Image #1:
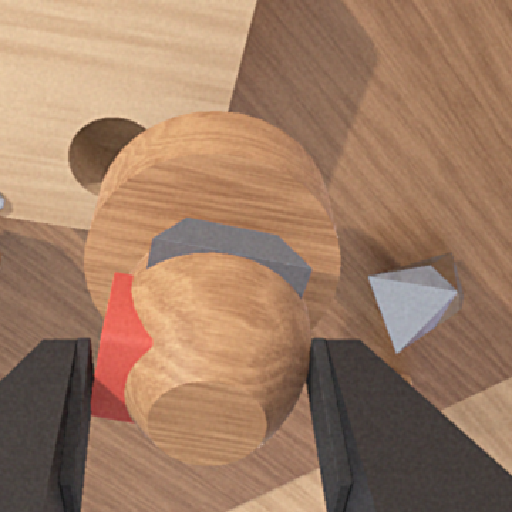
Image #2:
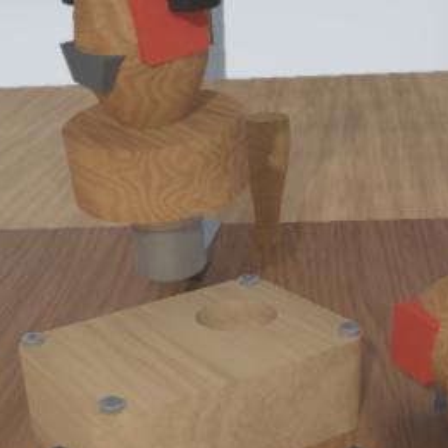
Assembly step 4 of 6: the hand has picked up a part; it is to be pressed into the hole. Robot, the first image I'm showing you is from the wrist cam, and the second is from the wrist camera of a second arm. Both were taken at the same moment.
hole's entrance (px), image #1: (115, 160)
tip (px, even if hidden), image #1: (213, 172)
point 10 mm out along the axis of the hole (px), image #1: (113, 182)
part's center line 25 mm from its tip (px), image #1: (212, 223)
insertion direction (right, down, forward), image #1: [0.01, -0.71, 0.71]
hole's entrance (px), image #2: (236, 314)
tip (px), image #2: (172, 266)
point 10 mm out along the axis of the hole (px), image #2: (235, 282)
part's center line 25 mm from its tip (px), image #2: (161, 187)
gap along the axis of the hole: 10 mm
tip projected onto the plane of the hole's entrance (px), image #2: (174, 297)
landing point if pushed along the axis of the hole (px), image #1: (212, 150)
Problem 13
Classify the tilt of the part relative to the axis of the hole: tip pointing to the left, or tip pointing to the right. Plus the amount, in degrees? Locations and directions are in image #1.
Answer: 3 deg right
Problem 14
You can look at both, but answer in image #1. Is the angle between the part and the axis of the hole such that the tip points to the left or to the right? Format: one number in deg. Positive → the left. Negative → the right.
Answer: -3
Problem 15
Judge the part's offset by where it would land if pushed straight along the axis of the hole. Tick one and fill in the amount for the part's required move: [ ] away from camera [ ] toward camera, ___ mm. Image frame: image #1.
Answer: Away from camera, 4 mm
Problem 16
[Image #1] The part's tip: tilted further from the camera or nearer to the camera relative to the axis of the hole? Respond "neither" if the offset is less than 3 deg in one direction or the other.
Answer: further
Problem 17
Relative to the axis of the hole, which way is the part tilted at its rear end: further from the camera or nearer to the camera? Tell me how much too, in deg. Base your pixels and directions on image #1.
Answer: 6 deg nearer
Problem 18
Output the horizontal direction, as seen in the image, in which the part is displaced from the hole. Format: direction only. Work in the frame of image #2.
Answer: left
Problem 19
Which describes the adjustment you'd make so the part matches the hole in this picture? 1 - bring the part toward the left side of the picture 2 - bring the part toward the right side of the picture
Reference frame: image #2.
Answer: 2
